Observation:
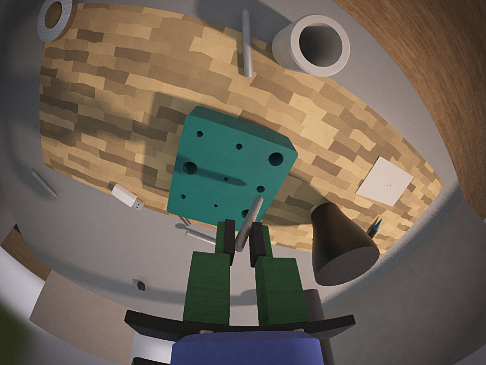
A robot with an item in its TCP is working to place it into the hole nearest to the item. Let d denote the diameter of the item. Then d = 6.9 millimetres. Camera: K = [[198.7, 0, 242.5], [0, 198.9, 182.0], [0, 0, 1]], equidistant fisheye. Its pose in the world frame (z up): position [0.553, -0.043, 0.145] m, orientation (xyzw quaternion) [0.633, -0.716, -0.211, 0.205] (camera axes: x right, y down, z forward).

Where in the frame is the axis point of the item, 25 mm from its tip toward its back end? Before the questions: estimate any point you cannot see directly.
(251, 215)
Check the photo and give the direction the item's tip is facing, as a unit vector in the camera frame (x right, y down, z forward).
[0.30, -0.48, 0.82]
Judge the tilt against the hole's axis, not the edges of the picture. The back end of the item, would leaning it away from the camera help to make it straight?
Yes
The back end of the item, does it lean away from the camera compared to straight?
No
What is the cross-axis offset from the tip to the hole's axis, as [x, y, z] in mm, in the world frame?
[-0.9, -1.3, 0.0]
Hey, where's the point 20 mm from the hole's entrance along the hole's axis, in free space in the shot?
(262, 204)
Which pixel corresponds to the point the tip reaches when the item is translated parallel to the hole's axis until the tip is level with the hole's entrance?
(258, 188)
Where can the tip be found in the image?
(260, 196)
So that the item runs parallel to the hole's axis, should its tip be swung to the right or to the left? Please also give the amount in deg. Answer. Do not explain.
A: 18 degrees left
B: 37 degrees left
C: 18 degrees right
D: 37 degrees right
A
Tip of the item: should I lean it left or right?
Left.
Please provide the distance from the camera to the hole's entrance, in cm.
16.7 cm
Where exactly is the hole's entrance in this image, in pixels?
(260, 189)
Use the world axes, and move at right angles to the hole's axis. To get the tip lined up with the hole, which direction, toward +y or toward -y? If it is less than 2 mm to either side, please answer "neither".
neither
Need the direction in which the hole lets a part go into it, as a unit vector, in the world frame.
[0.00, 0.00, -1.00]
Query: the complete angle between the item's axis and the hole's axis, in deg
19
